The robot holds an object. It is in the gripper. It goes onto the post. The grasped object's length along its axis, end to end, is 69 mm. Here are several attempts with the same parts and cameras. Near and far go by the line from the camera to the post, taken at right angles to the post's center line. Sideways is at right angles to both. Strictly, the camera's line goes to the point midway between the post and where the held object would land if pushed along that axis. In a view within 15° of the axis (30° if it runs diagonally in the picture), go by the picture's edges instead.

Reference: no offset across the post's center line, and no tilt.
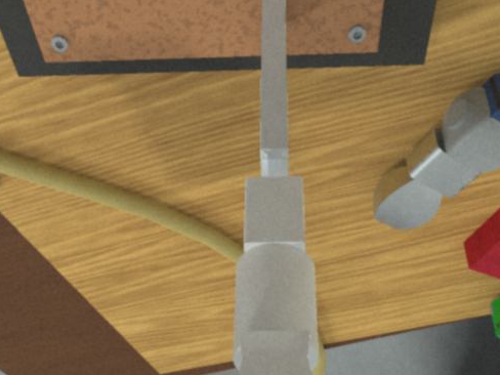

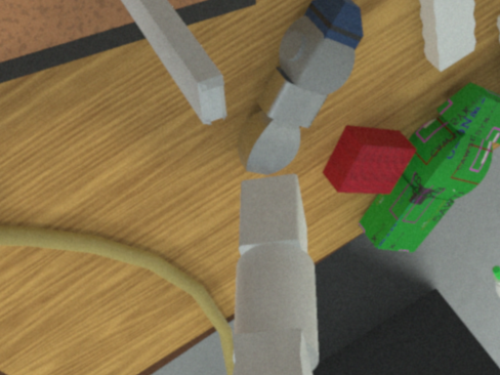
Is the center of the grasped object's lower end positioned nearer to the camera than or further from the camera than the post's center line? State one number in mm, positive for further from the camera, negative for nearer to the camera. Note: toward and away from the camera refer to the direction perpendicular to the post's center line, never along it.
+4.9
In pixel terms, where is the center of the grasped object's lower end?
[275, 205]
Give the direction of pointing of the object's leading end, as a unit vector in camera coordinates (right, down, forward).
[0.01, -0.85, 0.52]
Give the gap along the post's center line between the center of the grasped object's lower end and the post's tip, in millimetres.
24.6

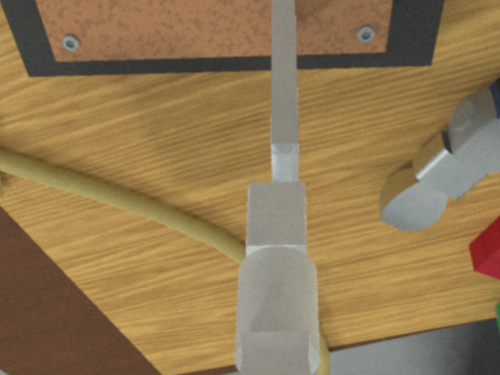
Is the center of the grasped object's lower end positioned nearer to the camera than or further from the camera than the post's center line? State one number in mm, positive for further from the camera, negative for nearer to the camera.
+1.4
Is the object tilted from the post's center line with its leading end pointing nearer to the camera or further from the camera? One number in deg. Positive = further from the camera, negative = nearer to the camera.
+1
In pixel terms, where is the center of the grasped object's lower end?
[277, 210]
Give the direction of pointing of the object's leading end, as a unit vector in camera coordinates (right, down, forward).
[0.02, -0.84, 0.55]
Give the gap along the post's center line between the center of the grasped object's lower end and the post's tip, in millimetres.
9.6

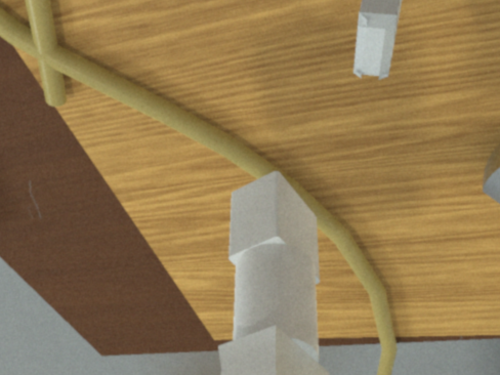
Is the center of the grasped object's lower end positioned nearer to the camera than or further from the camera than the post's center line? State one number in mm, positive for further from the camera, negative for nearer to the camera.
+31.6
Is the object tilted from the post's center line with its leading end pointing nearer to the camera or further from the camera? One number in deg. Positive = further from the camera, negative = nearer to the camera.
+2
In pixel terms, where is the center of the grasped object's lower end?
[274, 205]
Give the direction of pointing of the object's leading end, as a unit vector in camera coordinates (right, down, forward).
[0.01, -0.85, 0.52]
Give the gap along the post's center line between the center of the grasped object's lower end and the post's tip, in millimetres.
2.4

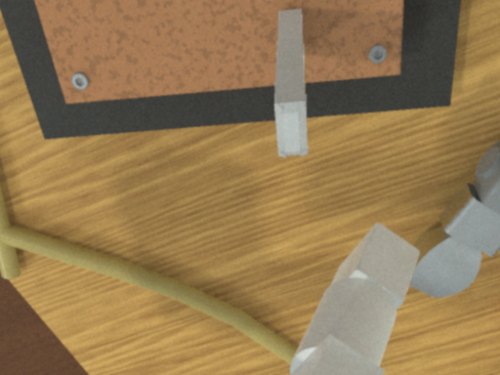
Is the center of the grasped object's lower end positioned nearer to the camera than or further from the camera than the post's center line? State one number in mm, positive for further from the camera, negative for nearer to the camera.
+26.1
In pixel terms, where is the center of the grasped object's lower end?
[378, 259]
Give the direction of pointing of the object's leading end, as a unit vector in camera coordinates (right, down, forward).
[0.35, -0.67, 0.65]
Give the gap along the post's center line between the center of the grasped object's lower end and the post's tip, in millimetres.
2.5

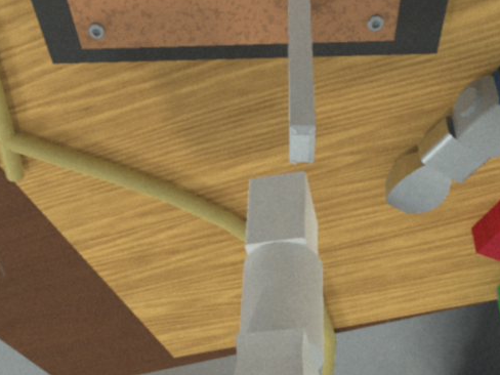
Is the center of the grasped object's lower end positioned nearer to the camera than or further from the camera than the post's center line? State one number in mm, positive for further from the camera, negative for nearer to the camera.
-5.8
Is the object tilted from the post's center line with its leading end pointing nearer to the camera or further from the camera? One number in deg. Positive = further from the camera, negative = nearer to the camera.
-1
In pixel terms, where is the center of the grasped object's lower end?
[284, 202]
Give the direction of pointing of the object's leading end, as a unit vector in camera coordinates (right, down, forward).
[0.04, -0.86, 0.51]
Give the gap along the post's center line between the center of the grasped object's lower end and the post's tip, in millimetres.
20.5

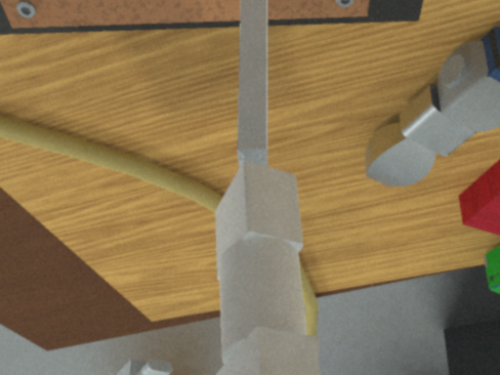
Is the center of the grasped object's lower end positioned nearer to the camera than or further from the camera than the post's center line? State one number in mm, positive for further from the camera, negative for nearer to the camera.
0.0
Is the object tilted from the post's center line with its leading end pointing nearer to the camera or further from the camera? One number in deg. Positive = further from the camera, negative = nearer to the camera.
+4
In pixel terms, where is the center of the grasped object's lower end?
[254, 193]
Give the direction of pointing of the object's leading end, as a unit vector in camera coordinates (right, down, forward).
[-0.06, -0.88, 0.47]
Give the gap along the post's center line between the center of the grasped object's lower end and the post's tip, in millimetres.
4.6
